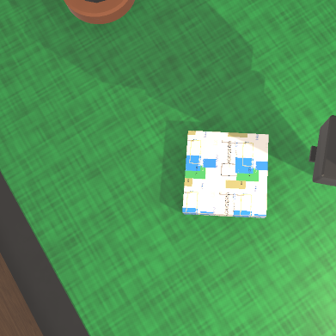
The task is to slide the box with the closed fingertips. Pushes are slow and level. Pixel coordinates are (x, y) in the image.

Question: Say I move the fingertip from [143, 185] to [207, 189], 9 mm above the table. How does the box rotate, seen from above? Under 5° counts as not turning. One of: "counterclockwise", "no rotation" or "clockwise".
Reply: counterclockwise

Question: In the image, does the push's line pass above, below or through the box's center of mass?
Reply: Below it

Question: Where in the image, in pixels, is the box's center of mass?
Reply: [226, 174]

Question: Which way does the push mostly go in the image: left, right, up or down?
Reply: right
